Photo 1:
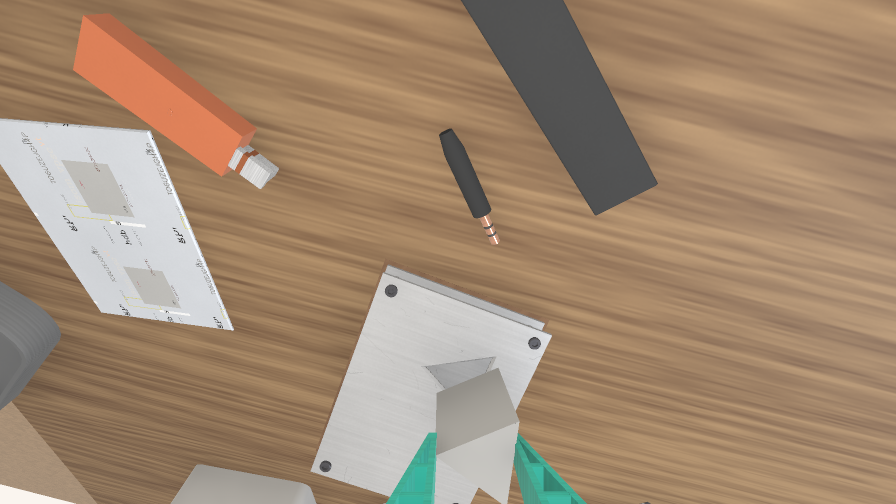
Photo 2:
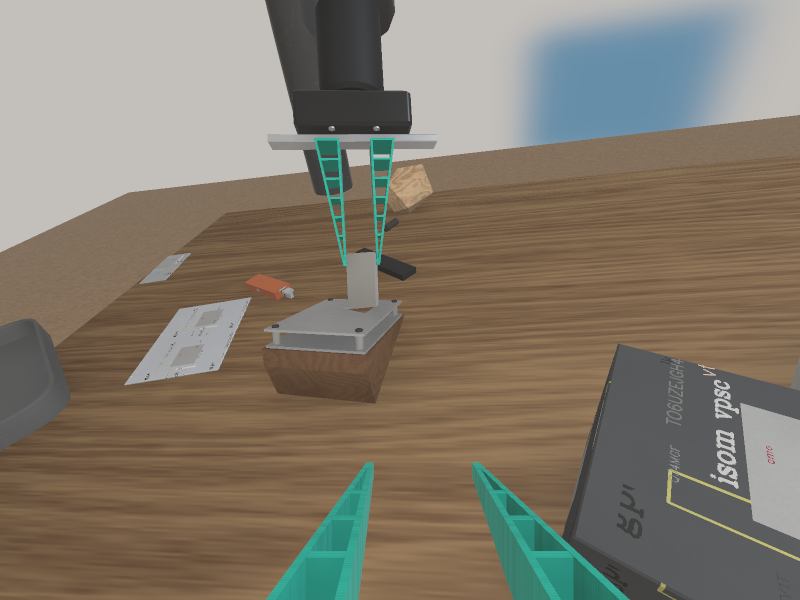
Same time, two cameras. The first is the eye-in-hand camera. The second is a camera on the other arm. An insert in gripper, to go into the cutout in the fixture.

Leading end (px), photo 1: (474, 397)
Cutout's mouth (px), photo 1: (462, 381)
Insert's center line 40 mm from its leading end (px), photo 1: (486, 456)
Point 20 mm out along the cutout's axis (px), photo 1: (463, 411)
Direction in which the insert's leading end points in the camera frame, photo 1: [-0.02, -0.08, 1.00]
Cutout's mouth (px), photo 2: (361, 308)
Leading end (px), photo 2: (367, 306)
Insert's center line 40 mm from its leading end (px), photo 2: (365, 256)
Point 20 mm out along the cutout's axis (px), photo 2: (359, 284)
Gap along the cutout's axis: 2.9 mm
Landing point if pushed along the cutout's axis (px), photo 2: (367, 309)
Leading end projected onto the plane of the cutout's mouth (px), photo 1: (474, 393)
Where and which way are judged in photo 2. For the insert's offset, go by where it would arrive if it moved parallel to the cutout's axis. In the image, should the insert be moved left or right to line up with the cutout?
Left
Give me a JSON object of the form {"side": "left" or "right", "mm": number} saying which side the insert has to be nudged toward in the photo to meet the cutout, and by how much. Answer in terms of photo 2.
{"side": "left", "mm": 5.3}
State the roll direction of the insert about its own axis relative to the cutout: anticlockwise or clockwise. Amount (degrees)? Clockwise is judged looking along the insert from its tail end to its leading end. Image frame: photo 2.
Anticlockwise, 13.8 deg
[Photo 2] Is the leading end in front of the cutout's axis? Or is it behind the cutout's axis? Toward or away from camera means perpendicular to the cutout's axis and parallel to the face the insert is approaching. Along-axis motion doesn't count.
In front
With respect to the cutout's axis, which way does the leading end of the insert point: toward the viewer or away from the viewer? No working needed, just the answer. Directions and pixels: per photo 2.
Toward
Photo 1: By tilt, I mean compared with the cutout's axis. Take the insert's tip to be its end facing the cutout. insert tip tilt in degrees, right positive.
-1.8
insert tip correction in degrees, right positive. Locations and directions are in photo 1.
1.8
